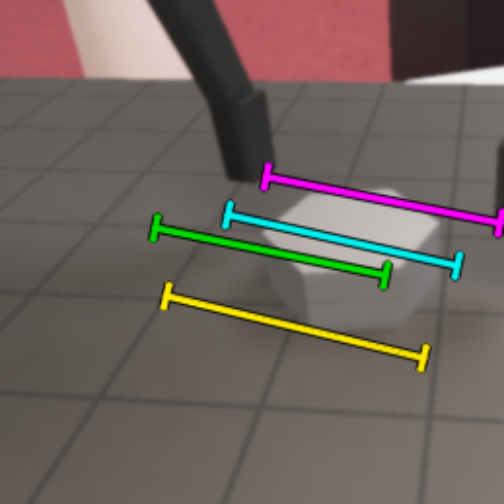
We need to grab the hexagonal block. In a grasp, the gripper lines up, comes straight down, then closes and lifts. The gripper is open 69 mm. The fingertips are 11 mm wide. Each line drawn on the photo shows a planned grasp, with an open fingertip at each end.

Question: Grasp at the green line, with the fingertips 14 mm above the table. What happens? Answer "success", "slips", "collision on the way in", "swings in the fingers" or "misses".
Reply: collision on the way in
